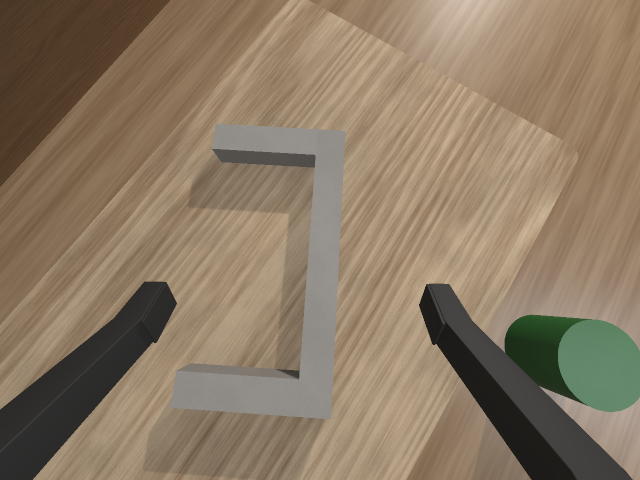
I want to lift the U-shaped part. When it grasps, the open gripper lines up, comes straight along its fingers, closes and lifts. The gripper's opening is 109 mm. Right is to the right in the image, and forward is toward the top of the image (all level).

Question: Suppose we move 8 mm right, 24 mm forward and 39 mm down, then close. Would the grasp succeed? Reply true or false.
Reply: true

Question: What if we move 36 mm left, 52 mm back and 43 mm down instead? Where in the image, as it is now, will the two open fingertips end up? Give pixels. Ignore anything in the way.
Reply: [136, 390] and [335, 392]

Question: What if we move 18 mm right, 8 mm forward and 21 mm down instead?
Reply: [230, 277] and [441, 278]
